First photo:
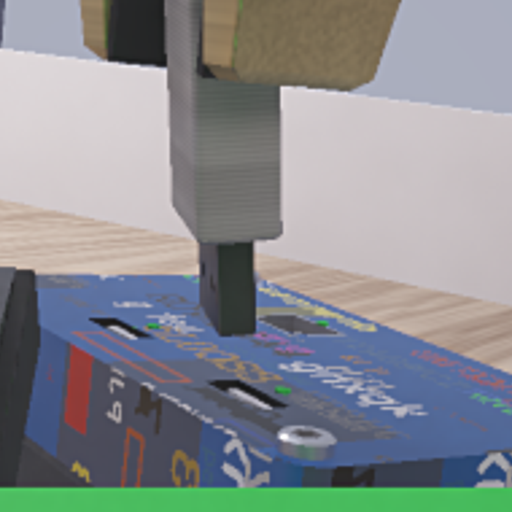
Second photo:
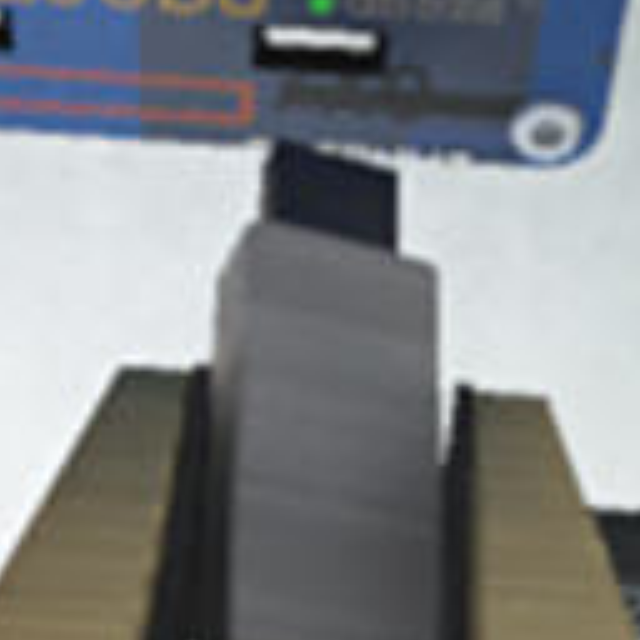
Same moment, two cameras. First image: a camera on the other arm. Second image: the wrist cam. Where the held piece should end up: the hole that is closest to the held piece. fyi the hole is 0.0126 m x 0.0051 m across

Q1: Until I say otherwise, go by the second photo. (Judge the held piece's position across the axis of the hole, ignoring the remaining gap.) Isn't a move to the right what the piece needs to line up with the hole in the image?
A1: No
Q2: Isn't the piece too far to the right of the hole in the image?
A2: Yes
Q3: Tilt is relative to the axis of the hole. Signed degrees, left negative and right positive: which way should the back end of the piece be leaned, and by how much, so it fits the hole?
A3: -3°
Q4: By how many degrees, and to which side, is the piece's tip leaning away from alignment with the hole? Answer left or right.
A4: 3 degrees, left
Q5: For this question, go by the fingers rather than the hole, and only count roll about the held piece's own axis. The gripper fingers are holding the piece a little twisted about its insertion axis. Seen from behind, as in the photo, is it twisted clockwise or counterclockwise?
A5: Clockwise
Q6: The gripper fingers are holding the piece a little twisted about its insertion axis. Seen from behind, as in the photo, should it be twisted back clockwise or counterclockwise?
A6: Counterclockwise
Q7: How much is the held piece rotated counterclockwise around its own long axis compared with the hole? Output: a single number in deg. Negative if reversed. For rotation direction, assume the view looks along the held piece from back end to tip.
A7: -19
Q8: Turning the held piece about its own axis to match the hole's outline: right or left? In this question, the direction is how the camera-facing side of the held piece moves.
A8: left
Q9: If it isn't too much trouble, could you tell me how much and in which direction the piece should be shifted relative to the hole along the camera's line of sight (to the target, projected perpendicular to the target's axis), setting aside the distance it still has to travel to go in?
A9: 5.2 mm toward the camera
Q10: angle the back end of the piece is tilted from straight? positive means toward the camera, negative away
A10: -11°
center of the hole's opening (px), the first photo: (246, 393)
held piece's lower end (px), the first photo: (227, 319)
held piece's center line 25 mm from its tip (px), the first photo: (222, 114)
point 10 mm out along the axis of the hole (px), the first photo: (256, 315)
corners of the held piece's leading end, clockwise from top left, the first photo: (199, 305), (235, 302), (256, 334), (218, 338)
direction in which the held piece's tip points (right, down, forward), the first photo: [0.03, 0.96, 0.29]
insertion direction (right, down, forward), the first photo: [-0.11, 0.98, 0.15]
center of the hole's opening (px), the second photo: (319, 51)
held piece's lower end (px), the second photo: (329, 166)
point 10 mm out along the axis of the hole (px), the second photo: (311, 117)
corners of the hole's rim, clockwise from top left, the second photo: (251, 23), (389, 32), (385, 79), (250, 70)
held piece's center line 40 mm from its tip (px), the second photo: (320, 547)
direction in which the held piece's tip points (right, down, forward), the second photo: [0.04, -0.86, 0.50]
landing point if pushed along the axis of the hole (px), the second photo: (336, 100)
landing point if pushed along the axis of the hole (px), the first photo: (218, 399)
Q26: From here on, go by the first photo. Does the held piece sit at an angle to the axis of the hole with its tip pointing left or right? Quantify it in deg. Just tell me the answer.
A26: right, 7°
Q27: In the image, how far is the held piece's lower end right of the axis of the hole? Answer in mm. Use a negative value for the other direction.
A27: -3.4
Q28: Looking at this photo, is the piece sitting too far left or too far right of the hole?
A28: It's sitting too far left.
